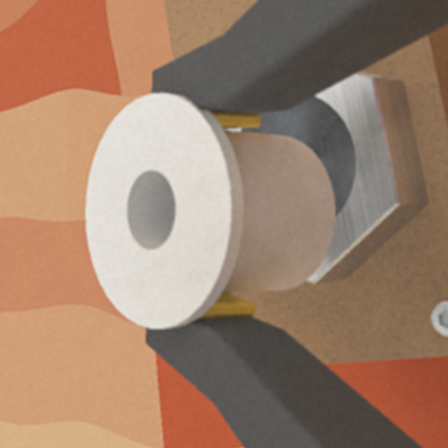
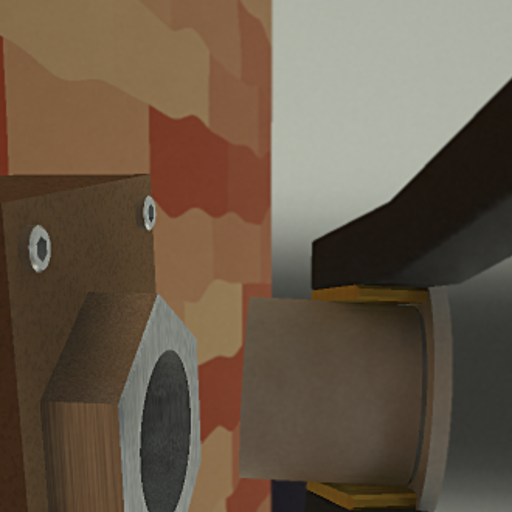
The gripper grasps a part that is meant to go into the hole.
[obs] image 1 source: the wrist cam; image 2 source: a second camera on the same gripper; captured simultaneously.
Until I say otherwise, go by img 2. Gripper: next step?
Swing the part's back end 10° towards the camera, pivoting on its leading end. Move the part 7 mm down in the image and 5 mm away from the camera. Then guide it straight in.
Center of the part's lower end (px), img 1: [274, 212]
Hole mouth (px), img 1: [290, 164]
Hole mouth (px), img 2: [167, 436]
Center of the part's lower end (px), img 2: [245, 386]
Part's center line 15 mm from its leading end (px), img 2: [365, 393]
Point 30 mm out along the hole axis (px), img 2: [395, 446]
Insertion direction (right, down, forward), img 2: [-0.99, -0.02, 0.17]
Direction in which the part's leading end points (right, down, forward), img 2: [-1.00, -0.05, 0.00]
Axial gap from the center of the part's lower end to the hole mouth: 11 mm
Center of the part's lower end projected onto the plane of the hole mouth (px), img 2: [157, 383]
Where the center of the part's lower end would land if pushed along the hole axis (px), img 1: [316, 210]

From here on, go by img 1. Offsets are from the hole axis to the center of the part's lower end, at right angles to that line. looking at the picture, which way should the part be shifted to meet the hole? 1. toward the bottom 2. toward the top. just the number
2

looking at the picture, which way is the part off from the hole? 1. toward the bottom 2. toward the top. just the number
1

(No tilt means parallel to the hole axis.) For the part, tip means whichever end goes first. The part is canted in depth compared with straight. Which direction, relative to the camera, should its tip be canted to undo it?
Away from the camera

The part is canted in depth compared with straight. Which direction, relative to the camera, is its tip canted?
Toward the camera
